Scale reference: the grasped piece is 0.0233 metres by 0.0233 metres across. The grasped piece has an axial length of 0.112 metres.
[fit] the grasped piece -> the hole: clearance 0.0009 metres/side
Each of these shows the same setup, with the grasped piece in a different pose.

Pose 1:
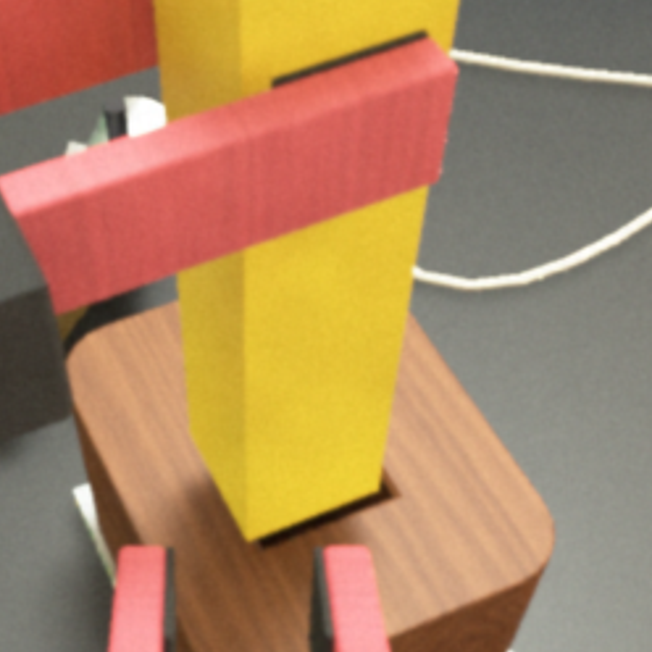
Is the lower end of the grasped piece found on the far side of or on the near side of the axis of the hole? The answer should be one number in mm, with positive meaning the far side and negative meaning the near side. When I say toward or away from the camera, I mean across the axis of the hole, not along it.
-6.0
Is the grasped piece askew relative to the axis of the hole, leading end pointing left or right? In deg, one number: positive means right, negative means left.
0
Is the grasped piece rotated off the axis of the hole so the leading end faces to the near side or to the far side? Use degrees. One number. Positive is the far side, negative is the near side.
0
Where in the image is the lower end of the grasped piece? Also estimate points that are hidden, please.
(282, 465)

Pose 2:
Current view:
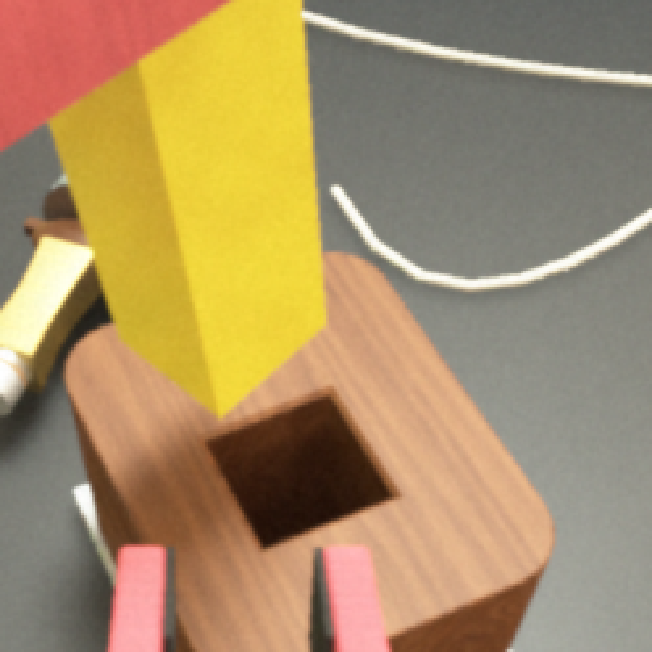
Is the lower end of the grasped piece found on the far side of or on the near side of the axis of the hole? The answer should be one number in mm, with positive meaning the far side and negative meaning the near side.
6.9
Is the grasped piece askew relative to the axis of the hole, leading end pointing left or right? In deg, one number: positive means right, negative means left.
6
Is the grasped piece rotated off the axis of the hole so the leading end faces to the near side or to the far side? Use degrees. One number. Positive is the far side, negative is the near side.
3
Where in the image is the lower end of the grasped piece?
(222, 336)

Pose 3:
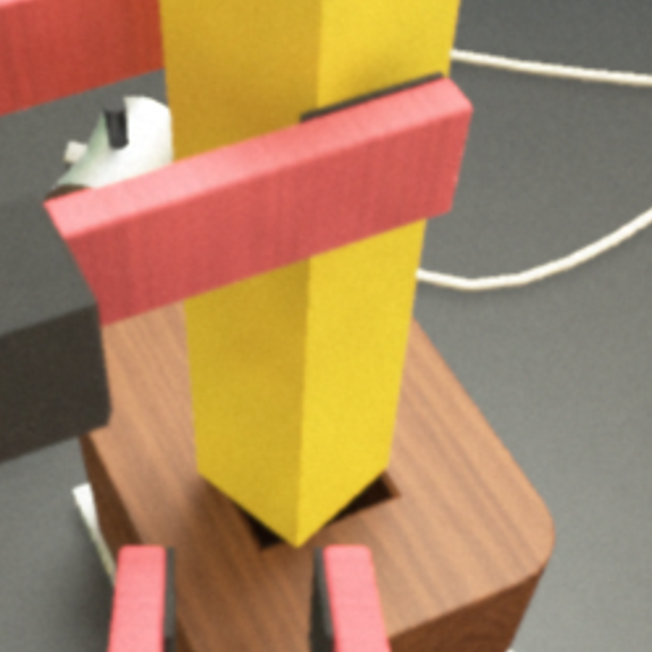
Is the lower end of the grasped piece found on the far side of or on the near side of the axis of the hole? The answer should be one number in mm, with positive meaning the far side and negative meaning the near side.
-2.0
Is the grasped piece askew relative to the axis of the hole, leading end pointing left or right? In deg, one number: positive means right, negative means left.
0
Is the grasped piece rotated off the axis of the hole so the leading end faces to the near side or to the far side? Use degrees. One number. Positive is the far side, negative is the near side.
-2
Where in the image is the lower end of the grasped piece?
(292, 472)

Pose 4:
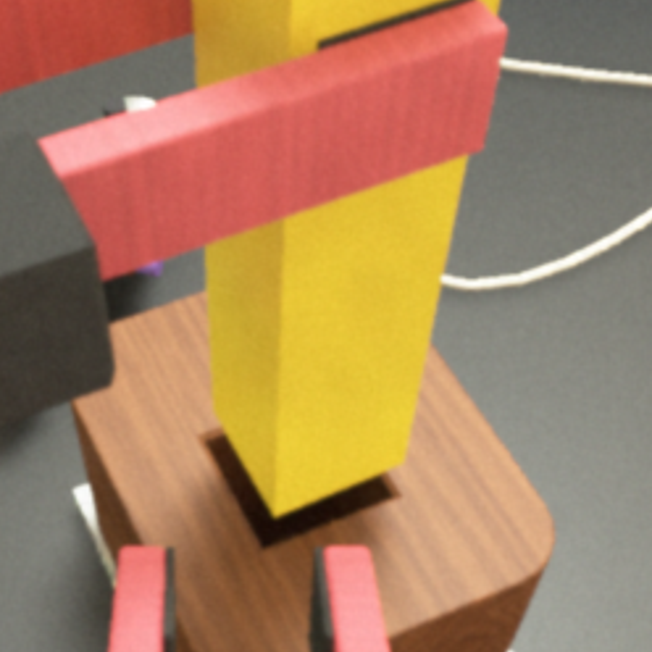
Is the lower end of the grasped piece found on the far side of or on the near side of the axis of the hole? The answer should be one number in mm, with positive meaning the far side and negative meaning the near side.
-2.7
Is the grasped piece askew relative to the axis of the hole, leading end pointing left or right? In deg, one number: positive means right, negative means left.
0
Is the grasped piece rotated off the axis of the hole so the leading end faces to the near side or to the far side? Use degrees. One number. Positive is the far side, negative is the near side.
1
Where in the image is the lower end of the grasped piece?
(306, 440)

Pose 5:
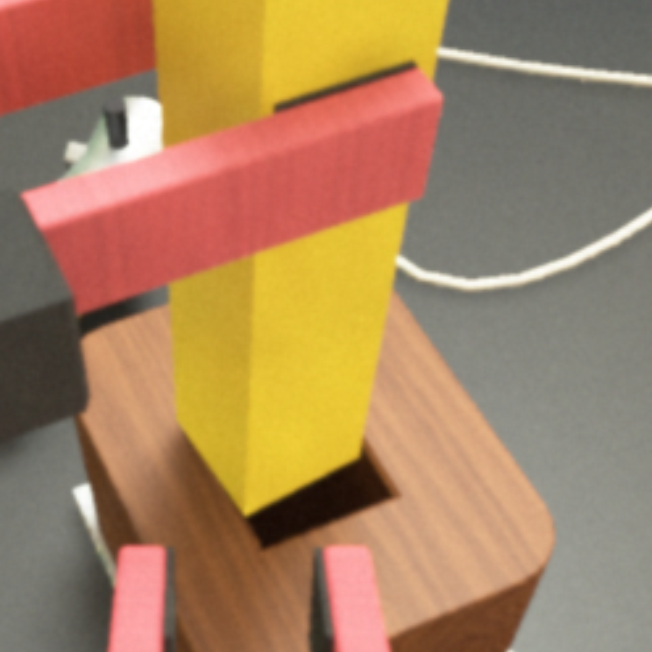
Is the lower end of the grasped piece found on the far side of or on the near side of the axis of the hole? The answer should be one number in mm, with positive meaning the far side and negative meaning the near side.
4.6
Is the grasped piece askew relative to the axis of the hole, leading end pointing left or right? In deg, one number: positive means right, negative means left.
-2
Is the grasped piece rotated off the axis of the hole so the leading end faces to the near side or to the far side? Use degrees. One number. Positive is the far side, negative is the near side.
2
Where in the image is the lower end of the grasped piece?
(266, 441)
